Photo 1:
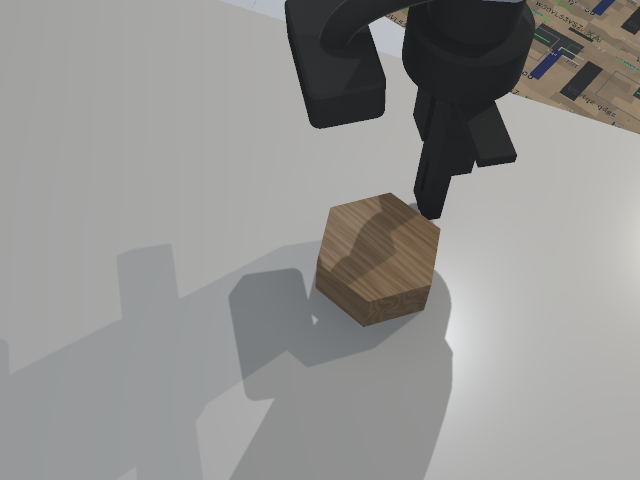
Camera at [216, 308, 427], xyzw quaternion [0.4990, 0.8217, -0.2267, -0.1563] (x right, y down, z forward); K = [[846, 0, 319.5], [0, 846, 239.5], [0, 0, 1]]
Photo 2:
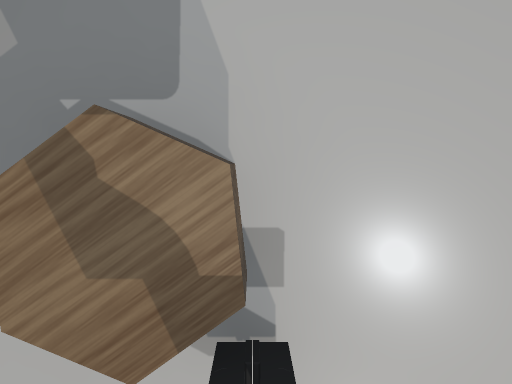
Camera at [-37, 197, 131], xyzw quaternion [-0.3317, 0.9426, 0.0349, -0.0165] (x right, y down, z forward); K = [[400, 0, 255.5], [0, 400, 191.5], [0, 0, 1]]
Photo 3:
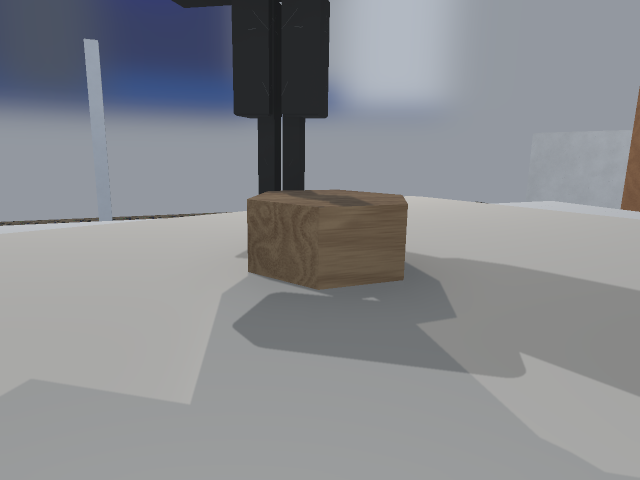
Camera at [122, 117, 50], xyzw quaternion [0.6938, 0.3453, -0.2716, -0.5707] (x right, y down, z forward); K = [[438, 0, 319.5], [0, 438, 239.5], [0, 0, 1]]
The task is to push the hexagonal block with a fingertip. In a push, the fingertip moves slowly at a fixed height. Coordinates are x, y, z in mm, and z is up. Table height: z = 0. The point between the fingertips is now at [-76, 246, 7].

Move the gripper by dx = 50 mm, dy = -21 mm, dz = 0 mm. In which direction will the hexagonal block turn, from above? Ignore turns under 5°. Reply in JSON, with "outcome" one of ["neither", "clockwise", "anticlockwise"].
{"outcome": "anticlockwise"}

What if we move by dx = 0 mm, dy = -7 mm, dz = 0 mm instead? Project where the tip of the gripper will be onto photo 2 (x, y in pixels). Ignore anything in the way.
[266, 338]
